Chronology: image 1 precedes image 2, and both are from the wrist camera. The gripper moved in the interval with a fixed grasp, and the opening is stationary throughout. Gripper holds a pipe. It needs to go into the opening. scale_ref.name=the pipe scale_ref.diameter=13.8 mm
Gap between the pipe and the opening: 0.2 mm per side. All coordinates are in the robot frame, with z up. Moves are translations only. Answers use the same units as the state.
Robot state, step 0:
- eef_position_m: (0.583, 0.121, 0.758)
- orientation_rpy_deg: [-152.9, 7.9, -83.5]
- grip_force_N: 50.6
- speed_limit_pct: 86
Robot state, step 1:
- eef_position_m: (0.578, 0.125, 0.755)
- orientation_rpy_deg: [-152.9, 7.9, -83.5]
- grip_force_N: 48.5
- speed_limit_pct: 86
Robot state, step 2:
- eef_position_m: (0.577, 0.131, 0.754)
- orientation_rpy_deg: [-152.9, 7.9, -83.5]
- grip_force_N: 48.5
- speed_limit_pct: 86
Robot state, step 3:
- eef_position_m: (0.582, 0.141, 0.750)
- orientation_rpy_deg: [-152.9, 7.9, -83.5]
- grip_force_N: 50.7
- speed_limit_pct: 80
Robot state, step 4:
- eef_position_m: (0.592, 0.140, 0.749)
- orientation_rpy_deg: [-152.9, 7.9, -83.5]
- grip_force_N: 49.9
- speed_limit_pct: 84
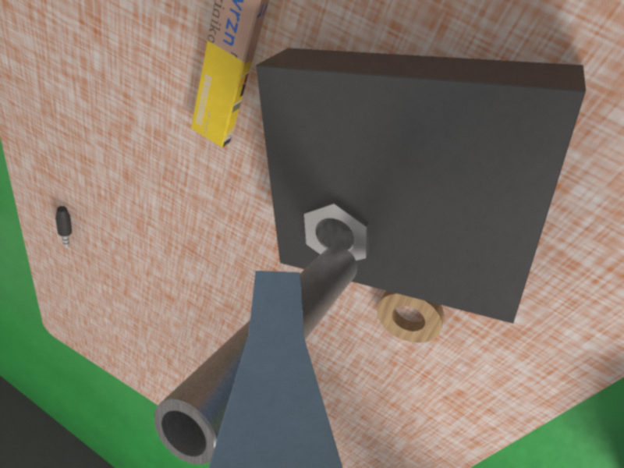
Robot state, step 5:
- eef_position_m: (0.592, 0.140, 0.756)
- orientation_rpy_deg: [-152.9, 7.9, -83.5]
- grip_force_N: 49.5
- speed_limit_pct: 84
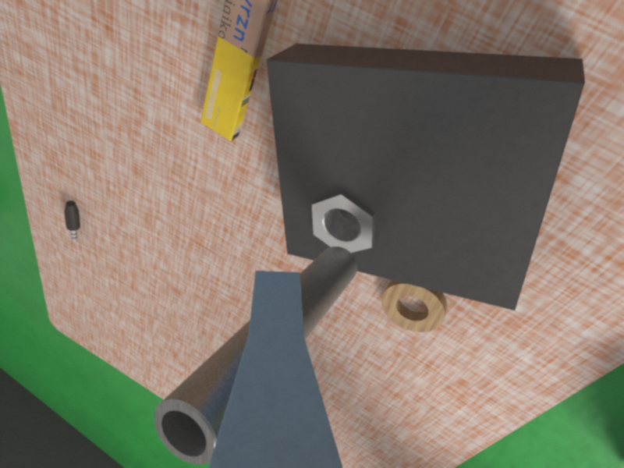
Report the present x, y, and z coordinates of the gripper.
(0.592, 0.140, 0.756)

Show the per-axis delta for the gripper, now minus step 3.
(0.010, -0.001, 0.006)

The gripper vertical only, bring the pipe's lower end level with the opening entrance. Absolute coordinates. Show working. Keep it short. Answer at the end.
Now at (0.592, 0.140, 0.756)
Move by (0.000, 0.000, -0.014)
x: 0.592 + 0.000 = 0.592
y: 0.140 + 0.000 = 0.140
z: 0.756 - 0.014 = 0.742
Answer: (0.592, 0.140, 0.742)
